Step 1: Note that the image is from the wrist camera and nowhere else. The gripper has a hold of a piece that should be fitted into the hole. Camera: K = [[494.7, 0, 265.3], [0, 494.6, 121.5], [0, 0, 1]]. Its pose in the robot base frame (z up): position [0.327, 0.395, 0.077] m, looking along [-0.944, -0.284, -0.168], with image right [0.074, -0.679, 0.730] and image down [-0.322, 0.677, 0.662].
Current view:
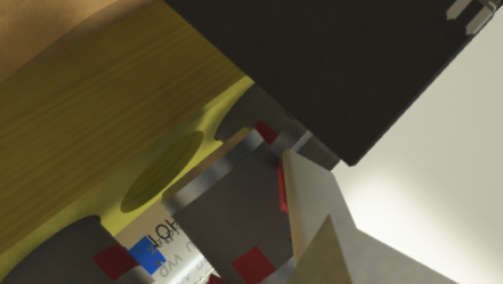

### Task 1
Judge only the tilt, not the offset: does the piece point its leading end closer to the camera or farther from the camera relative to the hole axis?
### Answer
closer

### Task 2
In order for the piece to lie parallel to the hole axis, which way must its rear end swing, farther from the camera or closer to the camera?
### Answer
closer

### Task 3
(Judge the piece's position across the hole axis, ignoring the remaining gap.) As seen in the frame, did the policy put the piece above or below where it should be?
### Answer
Above

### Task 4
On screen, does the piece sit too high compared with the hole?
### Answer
Yes

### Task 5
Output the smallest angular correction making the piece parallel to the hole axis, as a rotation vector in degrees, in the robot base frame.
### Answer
[5, 13, 0]

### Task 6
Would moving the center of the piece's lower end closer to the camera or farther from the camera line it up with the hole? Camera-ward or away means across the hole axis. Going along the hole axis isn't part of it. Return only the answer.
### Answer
farther

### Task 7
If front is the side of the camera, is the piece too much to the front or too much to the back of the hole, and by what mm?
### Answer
Too much to the front, 19.7 mm.

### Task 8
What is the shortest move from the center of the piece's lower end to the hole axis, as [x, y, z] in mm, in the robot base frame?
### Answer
[-20.7, 8.1, 0.0]

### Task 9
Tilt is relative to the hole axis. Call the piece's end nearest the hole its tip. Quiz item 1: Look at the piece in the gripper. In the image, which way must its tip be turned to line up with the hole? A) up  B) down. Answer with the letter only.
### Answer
B

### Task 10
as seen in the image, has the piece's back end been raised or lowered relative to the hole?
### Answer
it's been lowered.

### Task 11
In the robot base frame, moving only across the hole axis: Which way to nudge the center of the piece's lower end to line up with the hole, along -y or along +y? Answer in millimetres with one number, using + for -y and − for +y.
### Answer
-8.1
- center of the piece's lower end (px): [204, 159]
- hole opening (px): [164, 171]
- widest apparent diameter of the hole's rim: 114 px
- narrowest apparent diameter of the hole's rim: 27 px
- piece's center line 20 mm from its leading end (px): [250, 216]
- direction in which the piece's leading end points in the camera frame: [-0.63, -0.78, -0.03]
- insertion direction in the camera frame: [-0.73, -0.66, 0.17]
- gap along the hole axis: 10.4 mm
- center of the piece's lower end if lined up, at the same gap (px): [187, 195]
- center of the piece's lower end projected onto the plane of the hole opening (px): [176, 133]
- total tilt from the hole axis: 15°
